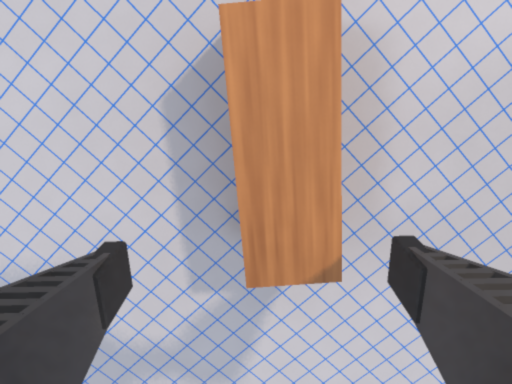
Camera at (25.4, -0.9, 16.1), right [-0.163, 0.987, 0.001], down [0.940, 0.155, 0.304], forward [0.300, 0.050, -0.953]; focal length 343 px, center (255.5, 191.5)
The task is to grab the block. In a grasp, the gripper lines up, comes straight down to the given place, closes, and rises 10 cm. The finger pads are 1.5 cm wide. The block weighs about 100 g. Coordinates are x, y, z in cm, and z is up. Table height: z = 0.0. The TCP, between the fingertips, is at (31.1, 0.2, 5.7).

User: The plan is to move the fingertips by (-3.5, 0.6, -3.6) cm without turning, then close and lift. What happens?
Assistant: It's held firmly, and lifts cleanly.
